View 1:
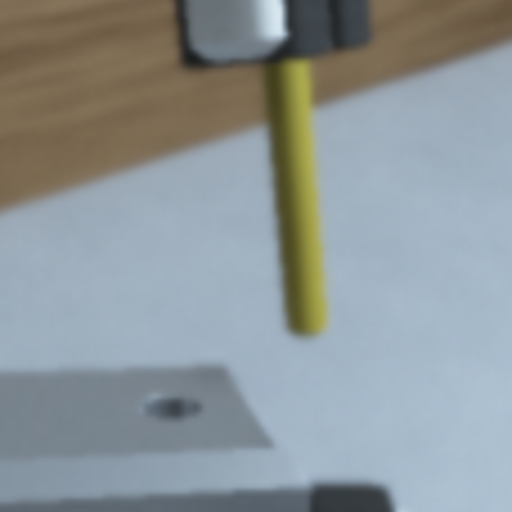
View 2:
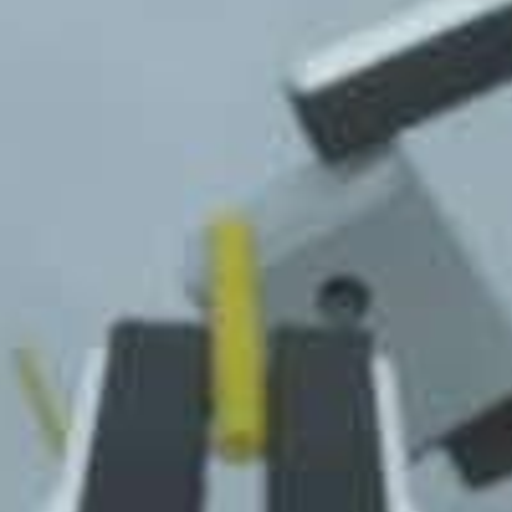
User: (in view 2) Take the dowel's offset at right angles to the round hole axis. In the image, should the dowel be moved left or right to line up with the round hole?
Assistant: Right
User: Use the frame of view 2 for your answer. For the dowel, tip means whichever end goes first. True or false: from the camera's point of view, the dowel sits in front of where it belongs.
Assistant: True
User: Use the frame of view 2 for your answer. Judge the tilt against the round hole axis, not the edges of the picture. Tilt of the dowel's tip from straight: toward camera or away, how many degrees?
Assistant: Toward, 8°
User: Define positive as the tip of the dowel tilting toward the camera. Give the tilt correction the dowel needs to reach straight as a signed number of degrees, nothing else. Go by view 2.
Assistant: -8
